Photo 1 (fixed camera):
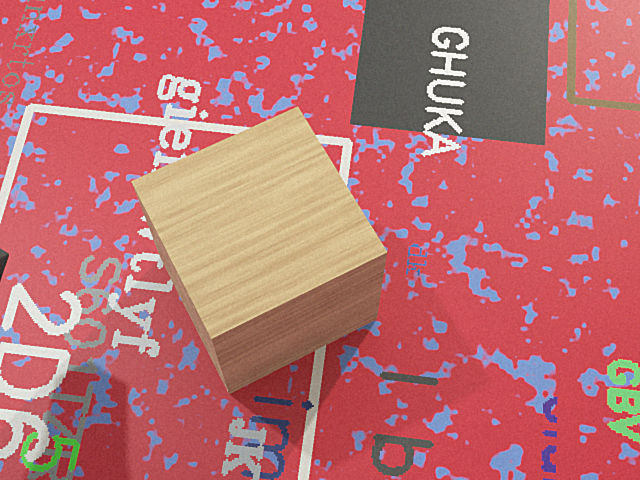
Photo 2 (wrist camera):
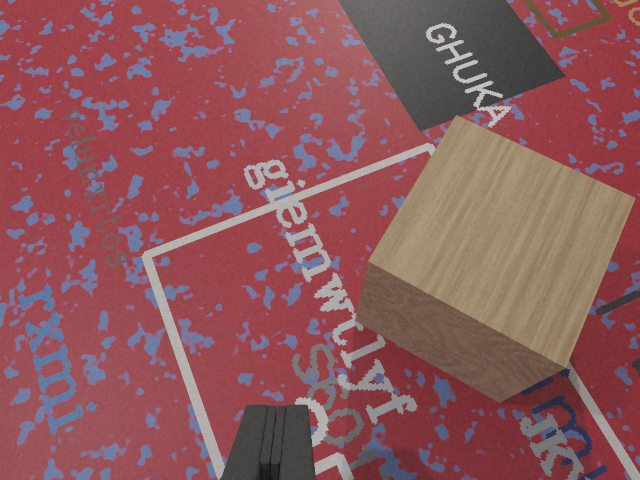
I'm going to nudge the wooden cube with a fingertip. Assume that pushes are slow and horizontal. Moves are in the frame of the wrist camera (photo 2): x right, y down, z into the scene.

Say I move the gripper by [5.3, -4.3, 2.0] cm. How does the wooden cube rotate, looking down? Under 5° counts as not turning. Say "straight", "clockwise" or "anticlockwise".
straight

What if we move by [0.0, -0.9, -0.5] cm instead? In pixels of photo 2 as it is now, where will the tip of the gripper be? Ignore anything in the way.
[276, 401]

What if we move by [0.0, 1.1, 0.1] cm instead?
[277, 471]

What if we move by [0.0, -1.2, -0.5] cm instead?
[275, 389]
